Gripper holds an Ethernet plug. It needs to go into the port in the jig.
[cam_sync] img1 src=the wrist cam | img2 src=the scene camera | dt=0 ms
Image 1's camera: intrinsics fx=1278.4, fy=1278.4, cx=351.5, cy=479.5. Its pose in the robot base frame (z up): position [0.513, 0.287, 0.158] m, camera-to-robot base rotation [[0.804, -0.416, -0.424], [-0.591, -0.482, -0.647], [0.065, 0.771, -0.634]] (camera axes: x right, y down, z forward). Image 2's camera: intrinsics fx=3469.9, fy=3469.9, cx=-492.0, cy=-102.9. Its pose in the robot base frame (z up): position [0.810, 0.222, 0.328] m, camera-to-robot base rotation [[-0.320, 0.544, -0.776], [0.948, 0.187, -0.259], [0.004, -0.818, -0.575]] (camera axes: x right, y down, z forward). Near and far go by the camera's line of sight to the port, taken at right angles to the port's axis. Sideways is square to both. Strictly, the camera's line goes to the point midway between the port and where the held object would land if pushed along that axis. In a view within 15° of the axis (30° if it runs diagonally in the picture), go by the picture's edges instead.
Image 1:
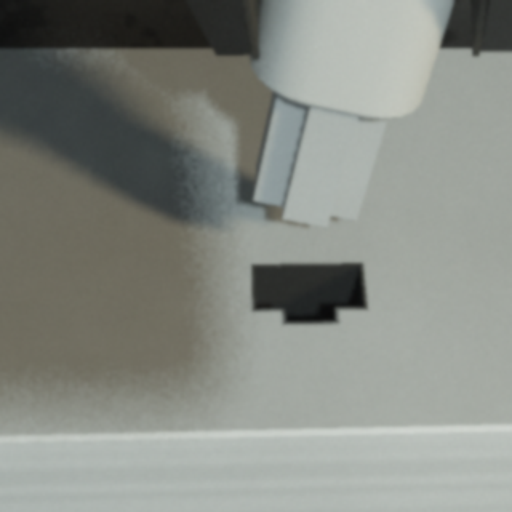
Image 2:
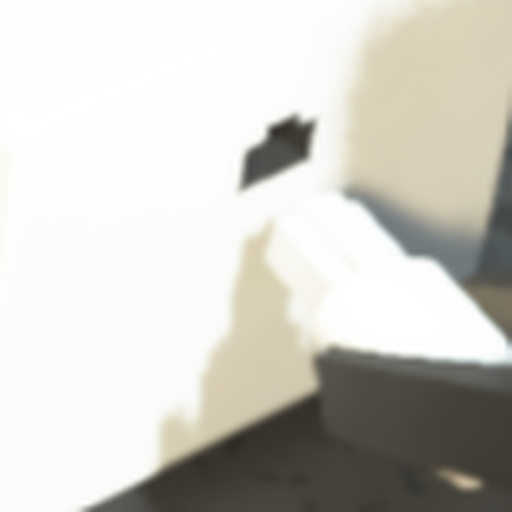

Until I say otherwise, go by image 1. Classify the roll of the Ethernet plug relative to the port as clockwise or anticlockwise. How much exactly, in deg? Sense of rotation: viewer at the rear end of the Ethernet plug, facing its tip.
clockwise, 4°
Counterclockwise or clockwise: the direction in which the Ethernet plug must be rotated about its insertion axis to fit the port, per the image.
counterclockwise
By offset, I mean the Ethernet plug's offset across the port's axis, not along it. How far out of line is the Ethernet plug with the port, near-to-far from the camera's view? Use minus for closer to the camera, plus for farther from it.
+7.3 mm
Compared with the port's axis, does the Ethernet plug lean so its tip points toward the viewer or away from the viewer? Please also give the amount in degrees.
toward, 1°
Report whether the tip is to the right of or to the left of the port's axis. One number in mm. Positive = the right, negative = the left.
-0.5
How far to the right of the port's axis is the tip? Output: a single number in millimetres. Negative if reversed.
-0.5
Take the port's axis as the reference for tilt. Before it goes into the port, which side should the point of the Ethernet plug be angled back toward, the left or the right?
It should be angled back toward the right.
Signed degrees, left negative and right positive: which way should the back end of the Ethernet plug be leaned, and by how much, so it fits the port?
-11°
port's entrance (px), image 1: [308, 286]
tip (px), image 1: [305, 194]
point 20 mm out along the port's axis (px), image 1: [311, 137]
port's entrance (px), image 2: [277, 154]
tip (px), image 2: [309, 230]
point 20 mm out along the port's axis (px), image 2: [390, 242]
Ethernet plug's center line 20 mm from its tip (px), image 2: [398, 330]
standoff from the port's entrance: 7.2 mm
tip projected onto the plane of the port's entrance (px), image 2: [270, 199]
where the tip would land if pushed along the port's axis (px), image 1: [304, 244]
